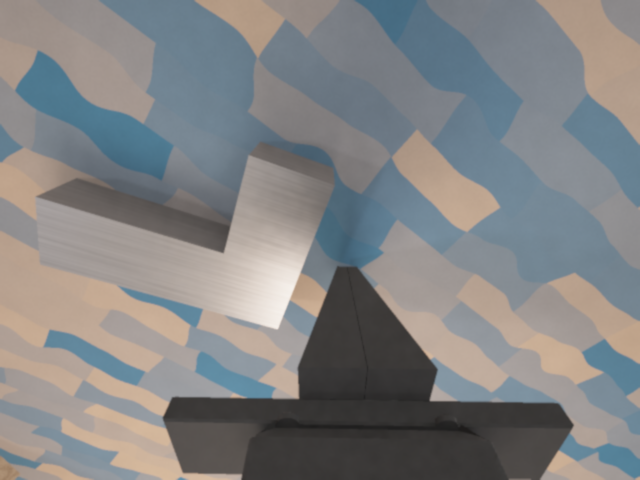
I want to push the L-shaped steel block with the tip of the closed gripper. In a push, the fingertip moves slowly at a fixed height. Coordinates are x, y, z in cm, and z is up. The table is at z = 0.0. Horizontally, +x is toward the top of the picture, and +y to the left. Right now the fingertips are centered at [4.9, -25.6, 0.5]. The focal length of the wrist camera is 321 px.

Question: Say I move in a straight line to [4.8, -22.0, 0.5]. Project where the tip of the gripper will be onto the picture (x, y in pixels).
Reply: [260, 278]

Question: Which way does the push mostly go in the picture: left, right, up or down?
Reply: left

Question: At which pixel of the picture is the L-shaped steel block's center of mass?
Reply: [207, 243]

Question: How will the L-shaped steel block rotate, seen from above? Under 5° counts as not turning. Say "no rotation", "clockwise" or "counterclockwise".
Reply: clockwise

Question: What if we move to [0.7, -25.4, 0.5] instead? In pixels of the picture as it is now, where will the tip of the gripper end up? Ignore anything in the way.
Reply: [338, 349]

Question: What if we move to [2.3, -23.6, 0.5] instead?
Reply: [301, 324]

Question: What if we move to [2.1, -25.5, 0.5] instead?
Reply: [341, 326]

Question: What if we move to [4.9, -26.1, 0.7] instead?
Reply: [358, 281]

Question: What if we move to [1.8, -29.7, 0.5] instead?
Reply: [432, 333]
